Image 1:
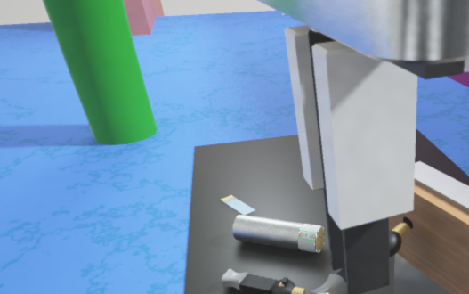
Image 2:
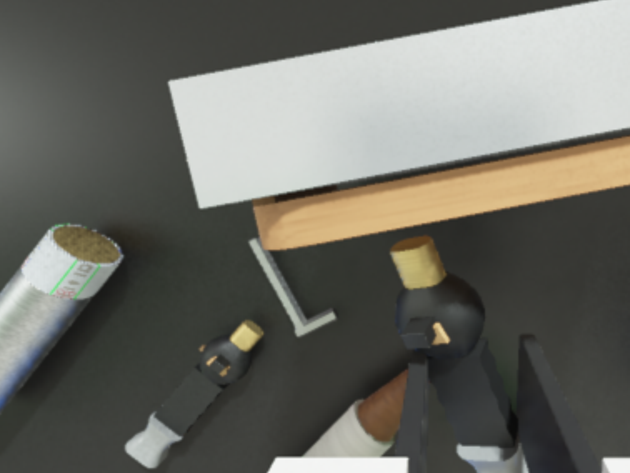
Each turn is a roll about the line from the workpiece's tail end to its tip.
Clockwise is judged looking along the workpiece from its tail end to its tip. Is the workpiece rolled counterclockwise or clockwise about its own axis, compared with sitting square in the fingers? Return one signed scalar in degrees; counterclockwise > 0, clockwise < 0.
21

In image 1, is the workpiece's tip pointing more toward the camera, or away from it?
Away

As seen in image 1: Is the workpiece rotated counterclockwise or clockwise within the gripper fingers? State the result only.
Counterclockwise

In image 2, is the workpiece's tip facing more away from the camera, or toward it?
Toward
